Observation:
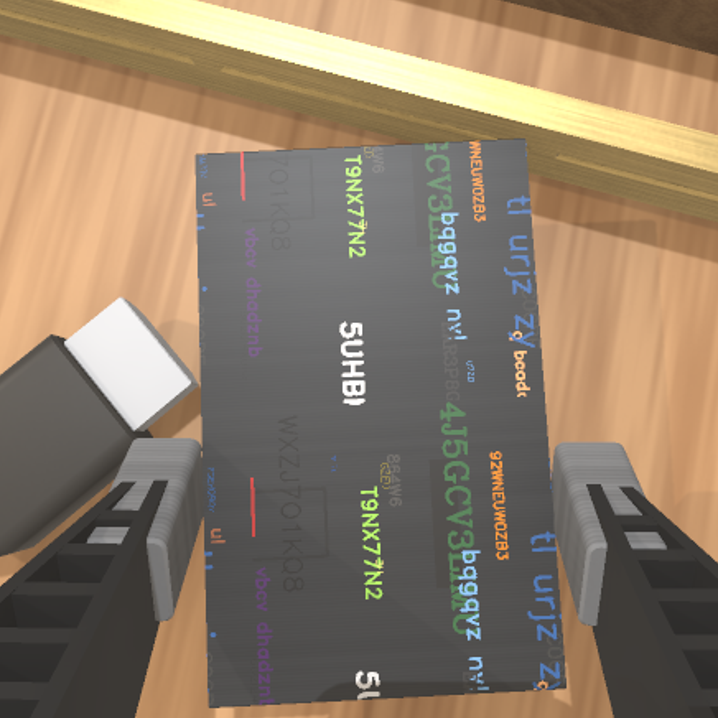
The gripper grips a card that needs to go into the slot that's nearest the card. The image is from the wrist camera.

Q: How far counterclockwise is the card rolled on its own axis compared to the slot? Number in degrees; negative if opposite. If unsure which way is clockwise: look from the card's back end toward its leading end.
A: 0

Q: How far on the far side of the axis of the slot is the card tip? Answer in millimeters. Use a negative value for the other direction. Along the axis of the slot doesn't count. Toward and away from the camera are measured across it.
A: -7.4

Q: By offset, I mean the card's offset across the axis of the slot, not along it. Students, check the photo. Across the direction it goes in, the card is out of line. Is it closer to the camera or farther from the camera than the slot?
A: Closer

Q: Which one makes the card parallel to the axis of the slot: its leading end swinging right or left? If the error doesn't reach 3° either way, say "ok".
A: right

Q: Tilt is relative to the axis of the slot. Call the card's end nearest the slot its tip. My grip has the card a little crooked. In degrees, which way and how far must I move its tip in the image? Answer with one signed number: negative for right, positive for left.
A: -18°

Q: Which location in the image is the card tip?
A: (360, 146)

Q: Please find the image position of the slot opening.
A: (373, 108)

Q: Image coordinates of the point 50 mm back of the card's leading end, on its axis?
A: (375, 456)

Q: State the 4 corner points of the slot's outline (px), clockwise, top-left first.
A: (225, 68), (522, 145), (521, 148), (227, 71)

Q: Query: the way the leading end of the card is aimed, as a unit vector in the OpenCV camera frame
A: [-0.05, -0.99, 0.13]

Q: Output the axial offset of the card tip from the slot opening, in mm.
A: 9.7 mm

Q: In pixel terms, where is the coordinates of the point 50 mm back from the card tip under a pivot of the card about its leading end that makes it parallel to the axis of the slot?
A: (274, 445)

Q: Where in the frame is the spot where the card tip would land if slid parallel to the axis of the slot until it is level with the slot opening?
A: (376, 92)
